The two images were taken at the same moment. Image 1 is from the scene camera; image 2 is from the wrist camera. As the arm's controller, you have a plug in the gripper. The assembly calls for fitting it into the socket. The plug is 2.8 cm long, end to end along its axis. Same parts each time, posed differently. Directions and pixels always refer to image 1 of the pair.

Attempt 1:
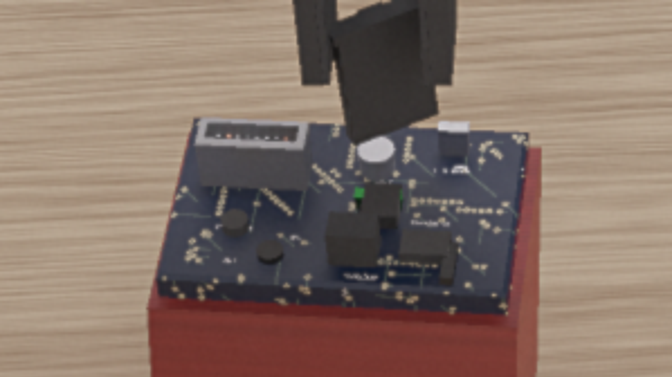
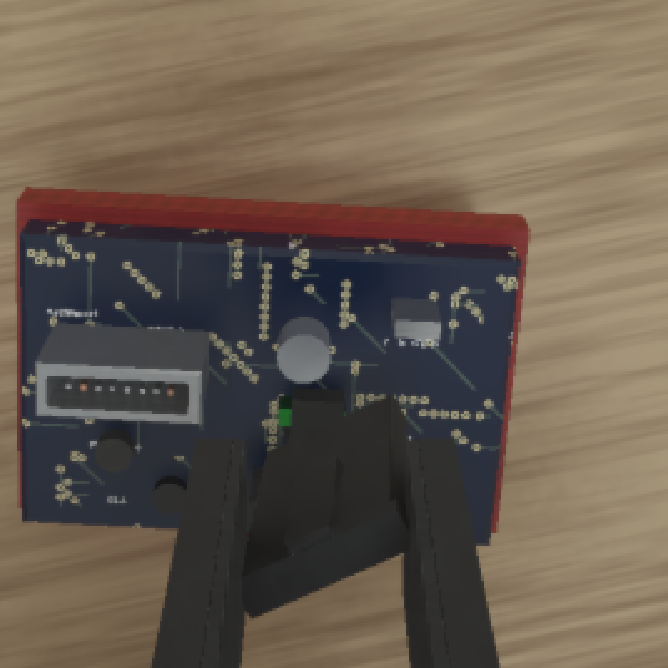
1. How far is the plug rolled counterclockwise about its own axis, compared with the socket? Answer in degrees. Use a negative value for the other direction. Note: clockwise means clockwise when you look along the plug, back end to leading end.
31.5

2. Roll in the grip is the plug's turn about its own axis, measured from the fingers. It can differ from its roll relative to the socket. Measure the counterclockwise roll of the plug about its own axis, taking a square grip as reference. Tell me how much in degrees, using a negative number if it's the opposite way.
28.0

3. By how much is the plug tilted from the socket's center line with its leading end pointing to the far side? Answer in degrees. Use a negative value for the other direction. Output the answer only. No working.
-3.9

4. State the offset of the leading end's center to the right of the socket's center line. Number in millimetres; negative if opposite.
28.8

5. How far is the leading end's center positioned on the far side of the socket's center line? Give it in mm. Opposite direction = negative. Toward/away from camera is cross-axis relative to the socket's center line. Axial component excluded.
-7.6

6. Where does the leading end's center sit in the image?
(393, 125)

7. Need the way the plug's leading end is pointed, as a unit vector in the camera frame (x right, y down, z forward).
[0.11, 0.65, 0.76]

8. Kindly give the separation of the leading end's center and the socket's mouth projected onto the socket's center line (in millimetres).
4.9

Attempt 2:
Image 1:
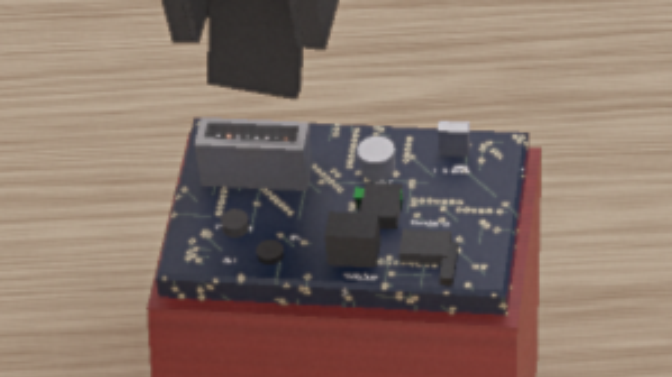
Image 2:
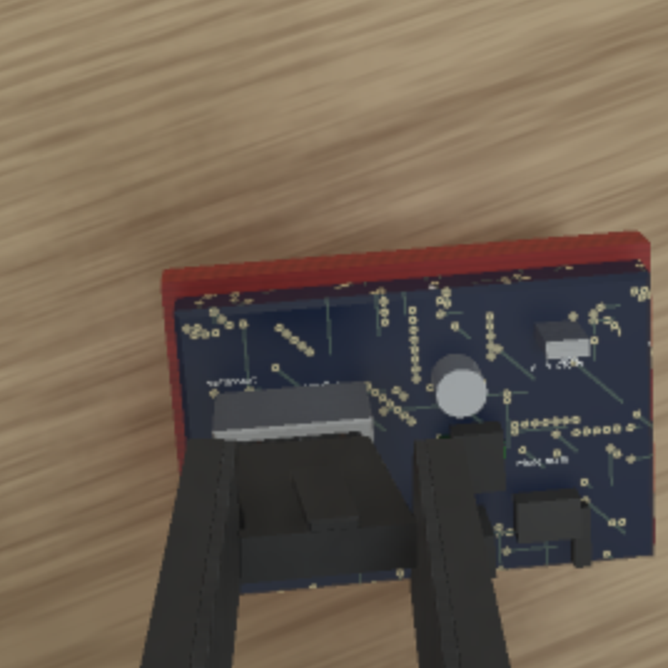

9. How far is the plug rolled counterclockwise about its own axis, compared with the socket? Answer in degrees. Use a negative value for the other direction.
-3.7

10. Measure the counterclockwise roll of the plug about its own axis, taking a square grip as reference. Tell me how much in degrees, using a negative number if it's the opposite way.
0.9

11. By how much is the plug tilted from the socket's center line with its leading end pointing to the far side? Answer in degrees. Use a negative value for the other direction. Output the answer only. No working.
-5.3

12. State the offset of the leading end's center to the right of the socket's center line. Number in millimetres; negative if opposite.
1.7

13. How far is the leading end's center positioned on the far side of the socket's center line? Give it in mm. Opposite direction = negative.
3.7

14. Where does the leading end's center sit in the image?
(254, 87)

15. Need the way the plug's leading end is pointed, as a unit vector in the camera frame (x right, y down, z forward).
[-0.07, 0.68, 0.73]

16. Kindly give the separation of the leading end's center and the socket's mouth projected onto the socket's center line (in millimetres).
8.6

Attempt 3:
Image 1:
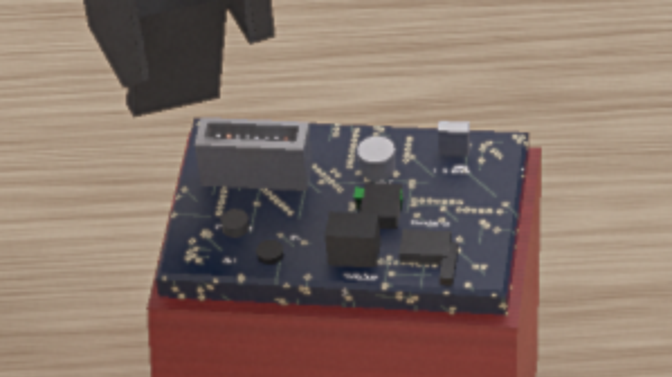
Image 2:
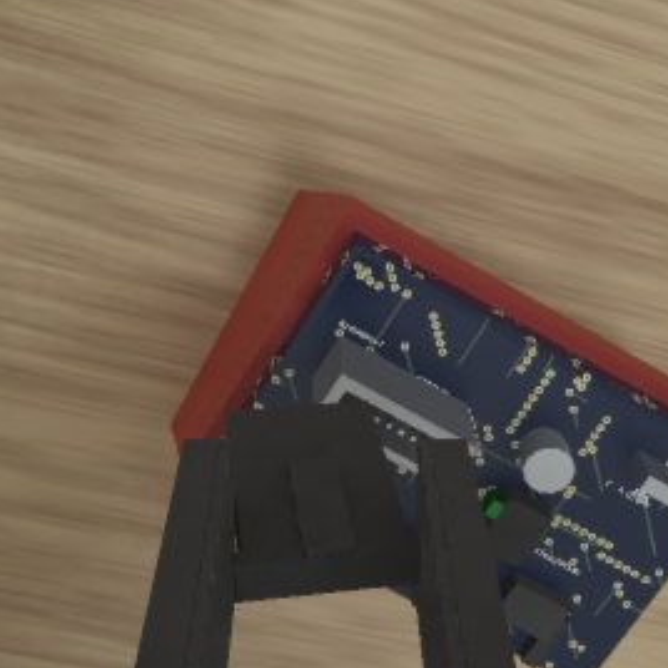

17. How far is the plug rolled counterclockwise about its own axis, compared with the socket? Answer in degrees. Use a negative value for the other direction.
30.8

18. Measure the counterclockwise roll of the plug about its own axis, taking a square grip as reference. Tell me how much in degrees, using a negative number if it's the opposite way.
-0.4

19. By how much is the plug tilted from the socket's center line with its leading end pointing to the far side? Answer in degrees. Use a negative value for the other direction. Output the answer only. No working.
3.0

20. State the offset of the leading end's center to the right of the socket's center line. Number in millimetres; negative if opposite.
-14.9

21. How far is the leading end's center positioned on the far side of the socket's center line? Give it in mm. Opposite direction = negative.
3.4

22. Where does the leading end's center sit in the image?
(173, 101)

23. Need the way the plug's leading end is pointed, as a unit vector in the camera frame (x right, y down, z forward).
[-0.12, 0.57, 0.81]

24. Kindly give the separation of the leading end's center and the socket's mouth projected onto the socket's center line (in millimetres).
8.0

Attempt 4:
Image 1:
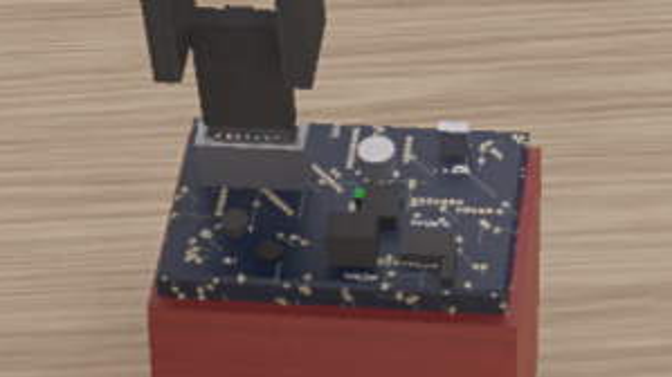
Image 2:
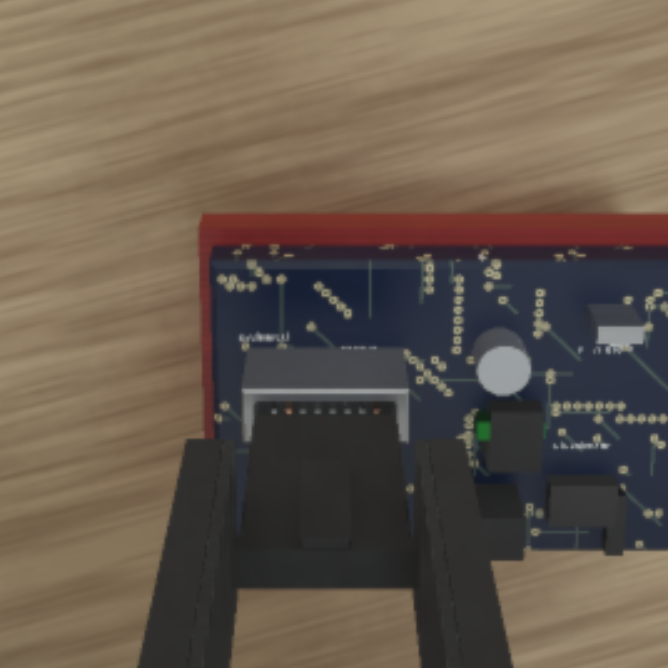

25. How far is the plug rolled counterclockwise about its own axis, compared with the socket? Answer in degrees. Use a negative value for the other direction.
0.0

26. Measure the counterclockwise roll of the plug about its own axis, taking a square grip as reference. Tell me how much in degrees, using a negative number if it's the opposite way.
0.0

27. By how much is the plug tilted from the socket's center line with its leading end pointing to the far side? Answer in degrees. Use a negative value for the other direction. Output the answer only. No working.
0.0

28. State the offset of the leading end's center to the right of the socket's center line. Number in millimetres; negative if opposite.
0.0

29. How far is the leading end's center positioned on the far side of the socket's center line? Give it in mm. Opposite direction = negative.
0.0

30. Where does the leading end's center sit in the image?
(250, 121)

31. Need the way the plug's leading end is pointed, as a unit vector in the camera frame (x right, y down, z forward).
[0.05, 0.60, 0.80]

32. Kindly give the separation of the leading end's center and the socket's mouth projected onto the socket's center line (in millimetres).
3.0
